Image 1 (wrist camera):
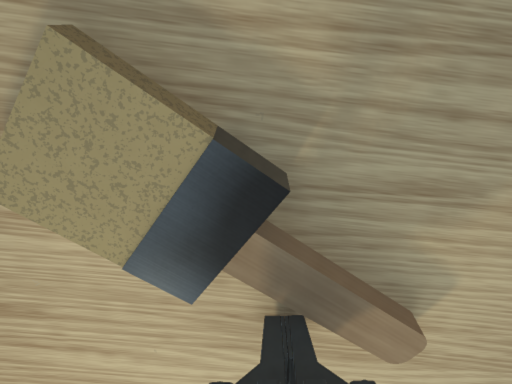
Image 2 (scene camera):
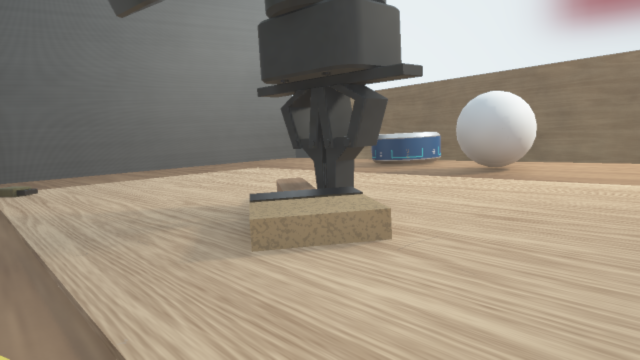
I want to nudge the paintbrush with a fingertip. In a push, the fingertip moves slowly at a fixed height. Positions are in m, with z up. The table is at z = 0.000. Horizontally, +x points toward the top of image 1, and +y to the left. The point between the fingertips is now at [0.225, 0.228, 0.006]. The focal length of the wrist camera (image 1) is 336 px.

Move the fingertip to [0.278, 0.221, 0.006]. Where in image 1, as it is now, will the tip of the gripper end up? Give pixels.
[310, 212]

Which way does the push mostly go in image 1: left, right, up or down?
up

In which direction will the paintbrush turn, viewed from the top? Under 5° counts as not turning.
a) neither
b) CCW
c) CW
b
